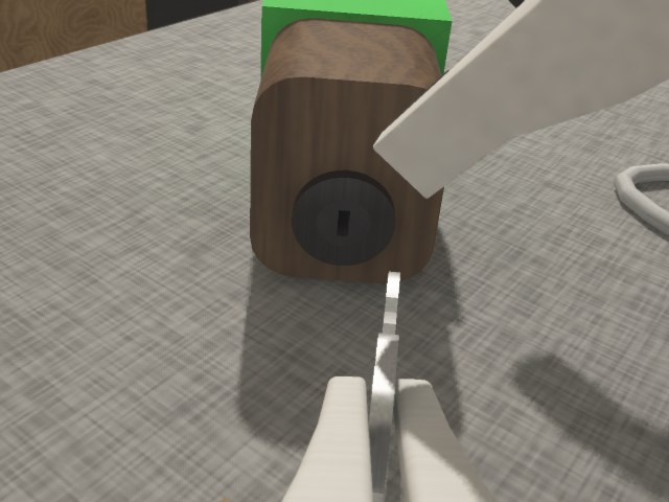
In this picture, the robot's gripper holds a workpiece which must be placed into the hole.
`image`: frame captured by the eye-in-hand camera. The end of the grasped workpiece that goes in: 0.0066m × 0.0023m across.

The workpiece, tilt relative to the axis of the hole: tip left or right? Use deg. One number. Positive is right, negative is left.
6

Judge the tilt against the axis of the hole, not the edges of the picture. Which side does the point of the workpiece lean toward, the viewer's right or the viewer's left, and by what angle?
The viewer's right, 6°

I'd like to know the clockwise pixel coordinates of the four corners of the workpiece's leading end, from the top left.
(388, 271), (400, 272), (399, 280), (388, 279)

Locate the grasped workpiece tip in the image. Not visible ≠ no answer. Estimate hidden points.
(394, 276)

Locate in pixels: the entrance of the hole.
(343, 223)

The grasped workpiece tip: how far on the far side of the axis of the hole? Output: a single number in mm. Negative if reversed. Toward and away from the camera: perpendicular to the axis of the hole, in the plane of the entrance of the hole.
-3.2

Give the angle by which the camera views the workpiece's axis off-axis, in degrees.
36 degrees

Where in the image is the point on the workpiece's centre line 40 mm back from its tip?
(380, 422)

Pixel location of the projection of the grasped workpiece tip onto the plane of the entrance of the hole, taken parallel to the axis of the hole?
(389, 210)

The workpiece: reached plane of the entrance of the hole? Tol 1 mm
no

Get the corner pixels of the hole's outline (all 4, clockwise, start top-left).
(338, 210), (350, 211), (347, 236), (336, 235)

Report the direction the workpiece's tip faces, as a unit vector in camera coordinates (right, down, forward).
[0.12, -0.55, 0.83]

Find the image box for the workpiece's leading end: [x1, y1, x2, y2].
[388, 271, 400, 280]
